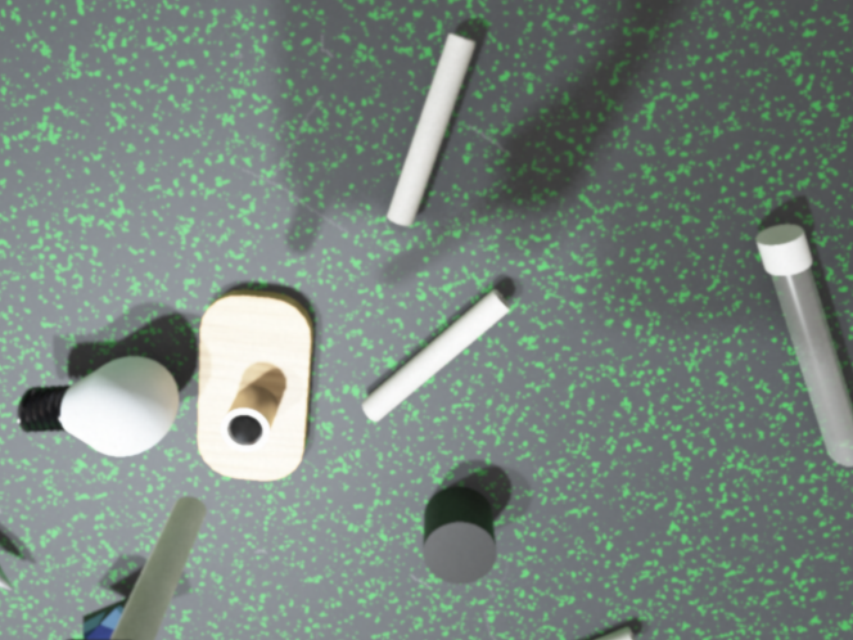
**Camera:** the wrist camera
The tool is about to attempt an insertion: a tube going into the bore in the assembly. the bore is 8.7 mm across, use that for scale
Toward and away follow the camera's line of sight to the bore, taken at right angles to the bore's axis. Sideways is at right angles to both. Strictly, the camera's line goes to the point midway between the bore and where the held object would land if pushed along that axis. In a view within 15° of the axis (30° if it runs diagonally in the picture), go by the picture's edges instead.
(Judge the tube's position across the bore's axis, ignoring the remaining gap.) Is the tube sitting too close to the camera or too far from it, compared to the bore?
Too close
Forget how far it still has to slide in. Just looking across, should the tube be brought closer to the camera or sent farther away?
farther away
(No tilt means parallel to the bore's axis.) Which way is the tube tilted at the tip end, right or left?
Left
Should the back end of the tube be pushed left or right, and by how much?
Left, 2°
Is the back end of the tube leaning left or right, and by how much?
Right, 2°
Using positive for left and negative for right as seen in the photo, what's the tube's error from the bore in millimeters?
+4 mm
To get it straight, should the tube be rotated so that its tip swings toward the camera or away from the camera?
Away from the camera
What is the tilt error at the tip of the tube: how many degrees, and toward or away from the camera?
4° toward the camera
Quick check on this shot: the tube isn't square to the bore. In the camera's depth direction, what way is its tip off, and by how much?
Toward the camera, 4°
